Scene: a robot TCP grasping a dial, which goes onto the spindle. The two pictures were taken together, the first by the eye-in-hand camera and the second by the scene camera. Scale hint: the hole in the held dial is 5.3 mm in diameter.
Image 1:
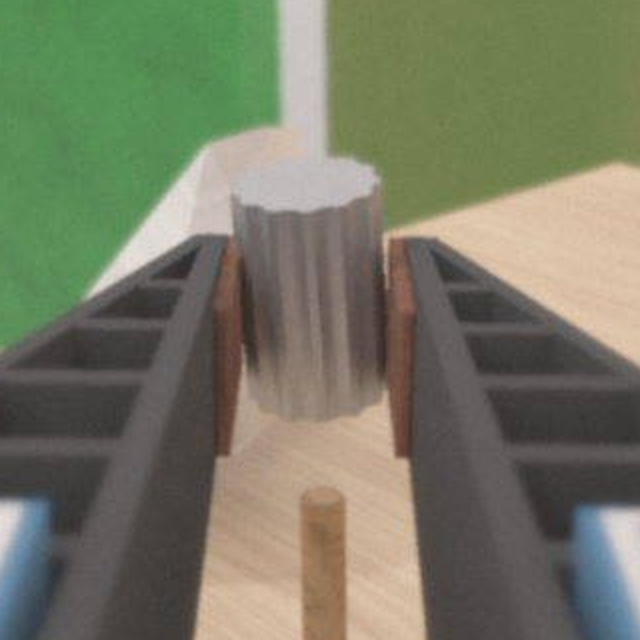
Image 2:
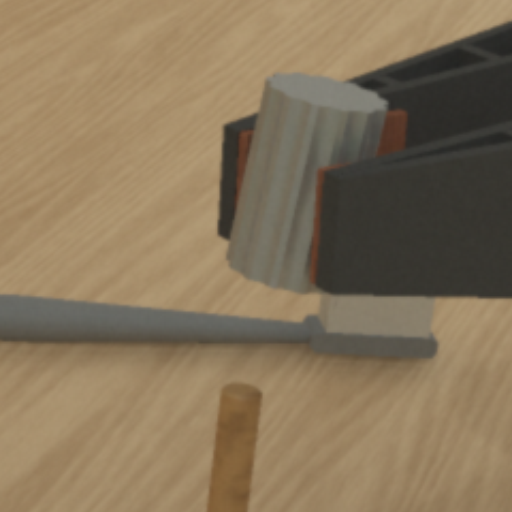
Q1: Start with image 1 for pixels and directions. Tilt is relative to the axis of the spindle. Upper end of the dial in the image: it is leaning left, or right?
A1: left
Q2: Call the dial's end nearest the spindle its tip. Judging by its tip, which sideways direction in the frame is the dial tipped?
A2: Right
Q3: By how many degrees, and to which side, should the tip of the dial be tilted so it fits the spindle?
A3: 3° to the left
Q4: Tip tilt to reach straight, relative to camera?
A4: 5° toward the camera.
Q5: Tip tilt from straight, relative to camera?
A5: 5° away from the camera.
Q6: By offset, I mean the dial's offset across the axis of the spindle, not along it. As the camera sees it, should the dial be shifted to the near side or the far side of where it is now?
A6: the far side
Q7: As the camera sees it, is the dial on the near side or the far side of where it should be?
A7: the near side
